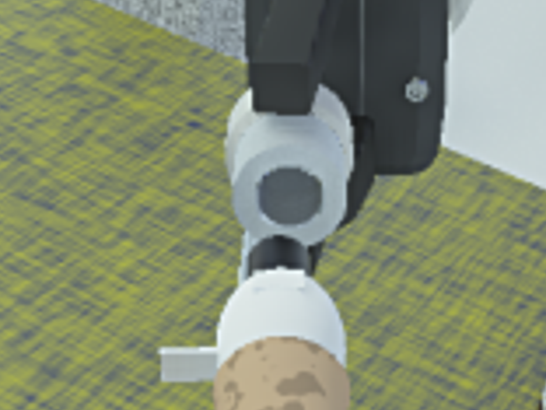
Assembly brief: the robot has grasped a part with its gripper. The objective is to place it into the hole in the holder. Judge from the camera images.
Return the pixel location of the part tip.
[279, 262]

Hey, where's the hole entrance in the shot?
[289, 198]

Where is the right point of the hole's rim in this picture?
[322, 198]

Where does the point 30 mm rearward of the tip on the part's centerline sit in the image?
[281, 376]

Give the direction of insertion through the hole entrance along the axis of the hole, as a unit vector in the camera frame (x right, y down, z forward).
[-0.01, -0.57, 0.82]

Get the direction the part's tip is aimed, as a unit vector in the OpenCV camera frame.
[-0.03, -0.57, 0.82]

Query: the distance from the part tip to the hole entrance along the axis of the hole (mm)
10.9 mm

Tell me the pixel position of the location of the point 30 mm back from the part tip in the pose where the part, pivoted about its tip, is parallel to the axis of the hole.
[278, 376]

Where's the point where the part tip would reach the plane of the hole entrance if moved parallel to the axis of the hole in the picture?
[279, 227]

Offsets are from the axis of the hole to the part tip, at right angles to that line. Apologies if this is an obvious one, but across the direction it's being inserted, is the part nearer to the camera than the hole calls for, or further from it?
further

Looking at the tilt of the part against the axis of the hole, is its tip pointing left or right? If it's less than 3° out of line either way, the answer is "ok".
ok

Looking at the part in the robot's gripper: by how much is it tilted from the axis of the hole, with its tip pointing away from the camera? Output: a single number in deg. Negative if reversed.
0
